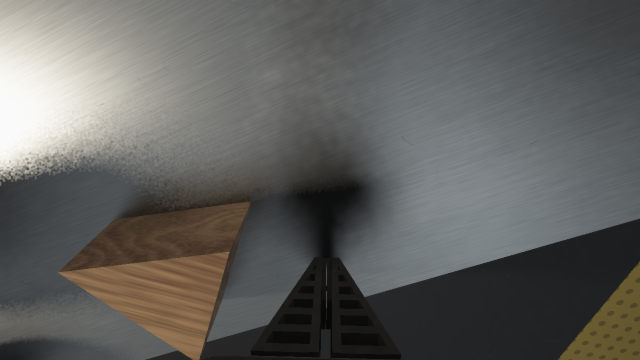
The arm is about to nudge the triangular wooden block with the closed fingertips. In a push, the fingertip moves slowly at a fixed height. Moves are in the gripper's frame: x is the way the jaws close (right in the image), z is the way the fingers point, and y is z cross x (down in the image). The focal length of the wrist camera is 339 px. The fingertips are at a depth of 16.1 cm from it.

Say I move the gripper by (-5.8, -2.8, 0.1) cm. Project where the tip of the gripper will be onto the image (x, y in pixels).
(195, 219)

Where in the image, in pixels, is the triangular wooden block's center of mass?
(181, 268)

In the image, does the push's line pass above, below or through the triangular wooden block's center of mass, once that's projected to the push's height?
Above it

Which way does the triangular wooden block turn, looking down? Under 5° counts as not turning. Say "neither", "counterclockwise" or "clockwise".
counterclockwise
